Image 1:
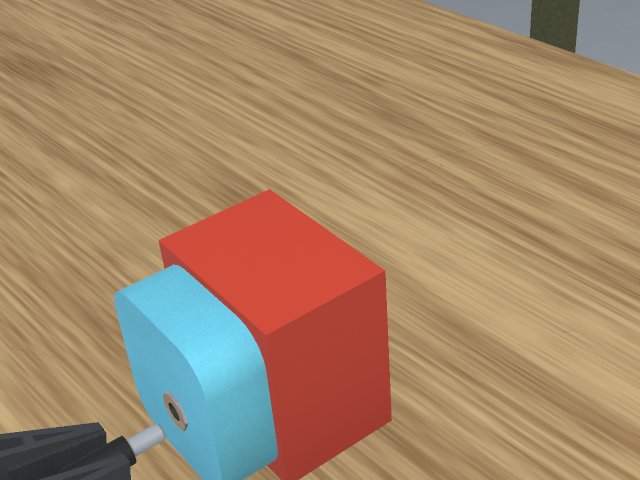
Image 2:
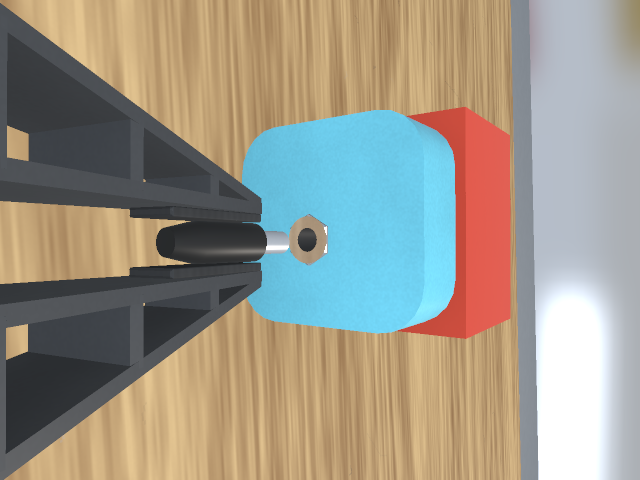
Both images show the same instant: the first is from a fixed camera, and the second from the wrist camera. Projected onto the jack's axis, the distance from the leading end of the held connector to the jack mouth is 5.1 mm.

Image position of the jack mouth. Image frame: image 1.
(174, 411)

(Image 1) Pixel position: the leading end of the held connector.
(162, 430)

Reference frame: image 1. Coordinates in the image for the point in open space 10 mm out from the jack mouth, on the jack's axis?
(143, 428)

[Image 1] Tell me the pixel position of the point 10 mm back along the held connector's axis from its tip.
(131, 447)

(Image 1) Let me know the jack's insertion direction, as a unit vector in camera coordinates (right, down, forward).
[0.79, -0.41, 0.45]

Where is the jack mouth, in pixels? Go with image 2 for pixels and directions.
(307, 239)

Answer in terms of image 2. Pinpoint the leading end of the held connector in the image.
(282, 242)

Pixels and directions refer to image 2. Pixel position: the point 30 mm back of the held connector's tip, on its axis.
(187, 242)

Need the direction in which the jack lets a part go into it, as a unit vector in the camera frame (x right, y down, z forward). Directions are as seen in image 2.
[0.58, 0.01, 0.82]

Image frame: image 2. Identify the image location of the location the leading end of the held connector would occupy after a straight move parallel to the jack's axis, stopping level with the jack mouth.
(295, 242)

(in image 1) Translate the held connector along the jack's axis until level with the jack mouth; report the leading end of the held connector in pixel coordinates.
(177, 422)

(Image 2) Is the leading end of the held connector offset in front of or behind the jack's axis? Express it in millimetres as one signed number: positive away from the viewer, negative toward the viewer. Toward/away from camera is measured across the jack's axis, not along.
+3.8

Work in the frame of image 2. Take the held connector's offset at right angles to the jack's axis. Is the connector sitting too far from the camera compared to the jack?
Yes

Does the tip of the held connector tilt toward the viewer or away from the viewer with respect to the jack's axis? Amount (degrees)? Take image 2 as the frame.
0°
